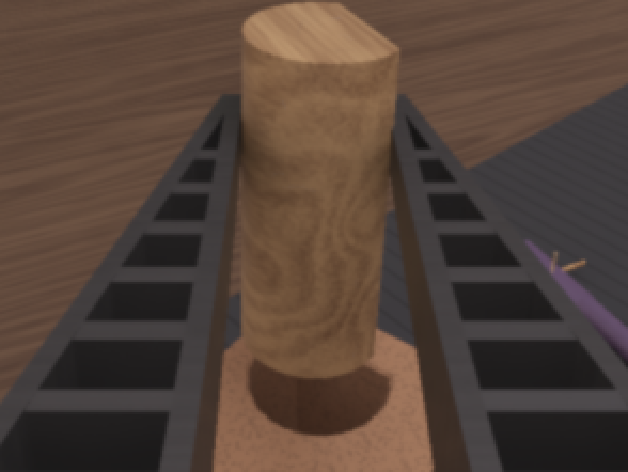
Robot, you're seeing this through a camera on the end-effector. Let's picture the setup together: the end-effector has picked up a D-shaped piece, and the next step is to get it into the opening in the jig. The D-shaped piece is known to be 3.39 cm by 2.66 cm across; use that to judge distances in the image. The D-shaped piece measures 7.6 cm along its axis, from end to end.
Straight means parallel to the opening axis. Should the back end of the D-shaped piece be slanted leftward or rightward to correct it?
It should be slanted leftward.
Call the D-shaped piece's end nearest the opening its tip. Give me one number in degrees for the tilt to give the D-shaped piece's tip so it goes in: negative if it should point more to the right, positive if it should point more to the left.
-2°
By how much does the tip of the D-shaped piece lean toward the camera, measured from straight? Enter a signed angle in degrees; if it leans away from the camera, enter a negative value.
3°
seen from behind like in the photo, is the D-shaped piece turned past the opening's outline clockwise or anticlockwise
clockwise
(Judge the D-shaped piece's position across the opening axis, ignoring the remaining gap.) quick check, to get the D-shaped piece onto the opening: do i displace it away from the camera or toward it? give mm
toward the camera, 3 mm
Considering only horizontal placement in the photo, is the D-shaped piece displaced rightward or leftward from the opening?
It's displaced leftward.
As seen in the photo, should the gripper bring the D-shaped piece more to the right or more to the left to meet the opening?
It should bring it more to the right.
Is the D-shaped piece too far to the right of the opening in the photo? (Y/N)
N
